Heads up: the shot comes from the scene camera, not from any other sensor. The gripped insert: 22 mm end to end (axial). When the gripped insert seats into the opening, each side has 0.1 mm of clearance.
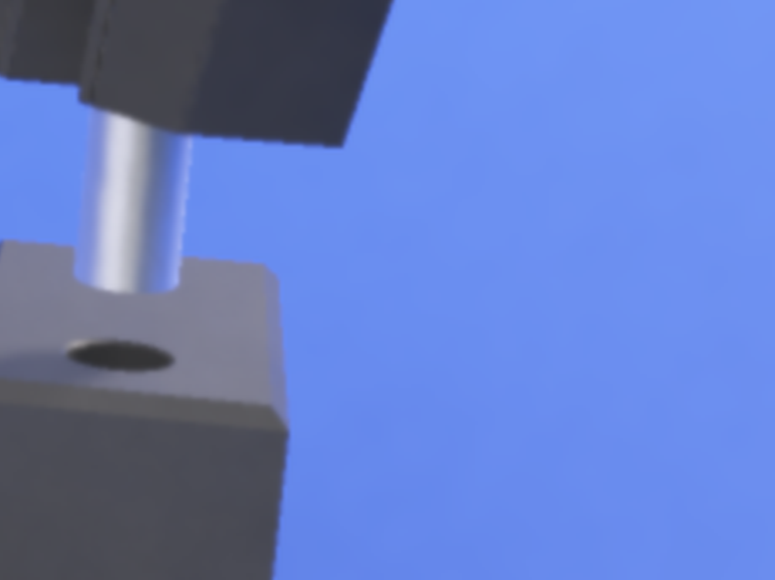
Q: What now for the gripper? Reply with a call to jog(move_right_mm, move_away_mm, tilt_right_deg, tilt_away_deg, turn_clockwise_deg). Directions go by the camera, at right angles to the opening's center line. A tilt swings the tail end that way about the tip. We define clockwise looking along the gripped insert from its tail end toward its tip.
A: jog(0.0, 0.0, 0, 0, 0)
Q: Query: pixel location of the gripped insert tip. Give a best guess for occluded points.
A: [125, 278]
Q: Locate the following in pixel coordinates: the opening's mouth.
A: [118, 355]
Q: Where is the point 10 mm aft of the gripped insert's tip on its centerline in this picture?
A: [138, 147]
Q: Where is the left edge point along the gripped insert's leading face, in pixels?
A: [74, 274]
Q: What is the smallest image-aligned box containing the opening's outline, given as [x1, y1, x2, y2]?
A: [66, 340, 170, 370]
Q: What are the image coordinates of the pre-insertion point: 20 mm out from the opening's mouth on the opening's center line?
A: [143, 91]
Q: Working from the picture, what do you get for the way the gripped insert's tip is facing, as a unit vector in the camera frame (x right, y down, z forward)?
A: [-0.06, 0.96, 0.27]
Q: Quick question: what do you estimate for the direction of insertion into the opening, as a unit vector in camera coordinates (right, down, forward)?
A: [-0.06, 0.96, 0.27]
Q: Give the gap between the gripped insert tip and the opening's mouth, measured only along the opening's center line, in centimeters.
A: 0.6 cm
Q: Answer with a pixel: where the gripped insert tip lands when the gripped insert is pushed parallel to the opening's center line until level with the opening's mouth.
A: [118, 355]
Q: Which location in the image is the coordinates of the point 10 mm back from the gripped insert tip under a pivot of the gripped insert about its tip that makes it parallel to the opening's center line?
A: [138, 147]
